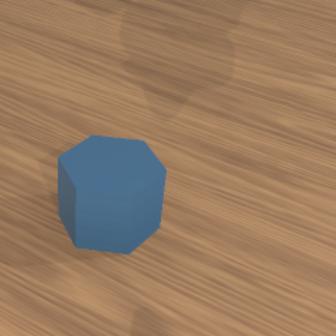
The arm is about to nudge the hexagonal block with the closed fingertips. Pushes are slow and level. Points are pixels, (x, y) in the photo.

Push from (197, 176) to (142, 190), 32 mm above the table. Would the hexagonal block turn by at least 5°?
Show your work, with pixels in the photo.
In the photo, it goes mostly left.
The center of mass is at (110, 193). Projected to the push's height, it's at (111, 178).
The push's line passes below the center of mass.
Pushing left, below the center of mass, turns it clockwise.
Answer: Yes.
